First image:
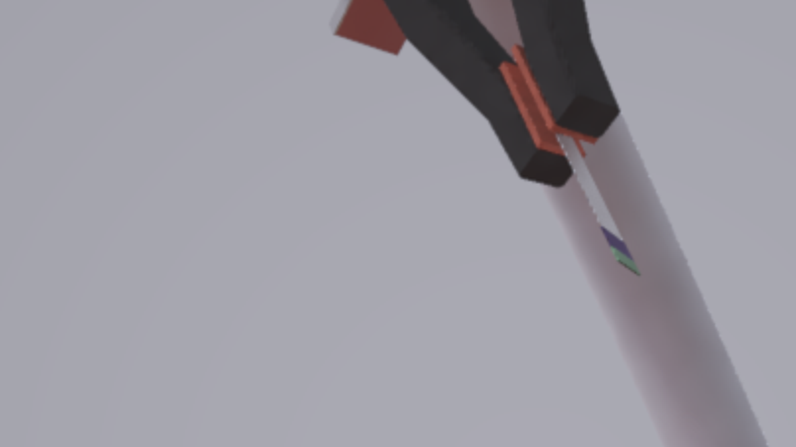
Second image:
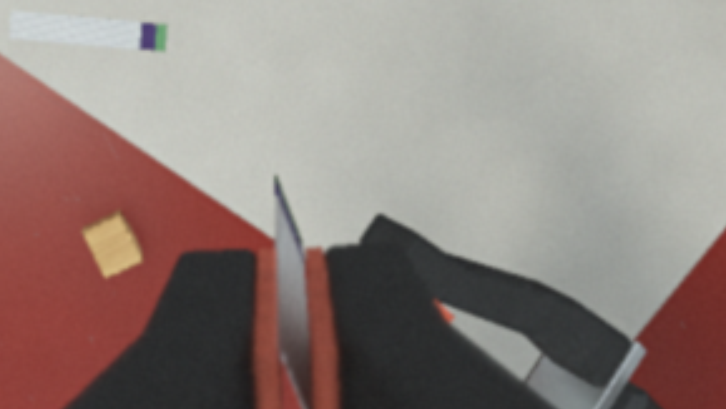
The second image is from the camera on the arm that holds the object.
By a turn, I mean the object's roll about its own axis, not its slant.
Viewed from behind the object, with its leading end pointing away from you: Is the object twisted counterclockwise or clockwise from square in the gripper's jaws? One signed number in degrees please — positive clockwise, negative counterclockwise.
-18
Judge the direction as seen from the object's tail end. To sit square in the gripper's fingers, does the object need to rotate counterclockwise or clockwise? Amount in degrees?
18° clockwise
